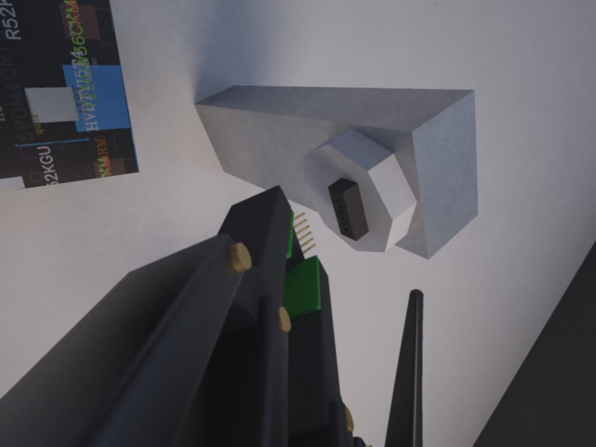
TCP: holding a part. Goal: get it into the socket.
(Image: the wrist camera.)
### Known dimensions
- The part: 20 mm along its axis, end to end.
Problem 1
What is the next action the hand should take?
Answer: Swing the part's back end 3 degrees down in the image and 7 degrees farther from the camera, pivoting on its leading end. Roll it 10 degrees clockwise, as seen from its back end. Shift the part 2.5 mm down in the image and 5.8 mm closer to the camera. Then guide it straight in.
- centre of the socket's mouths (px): (341, 215)
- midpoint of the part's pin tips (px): (309, 229)
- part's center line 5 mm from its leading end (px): (299, 236)
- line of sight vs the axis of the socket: 61 degrees
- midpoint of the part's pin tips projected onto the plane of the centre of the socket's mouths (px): (331, 214)
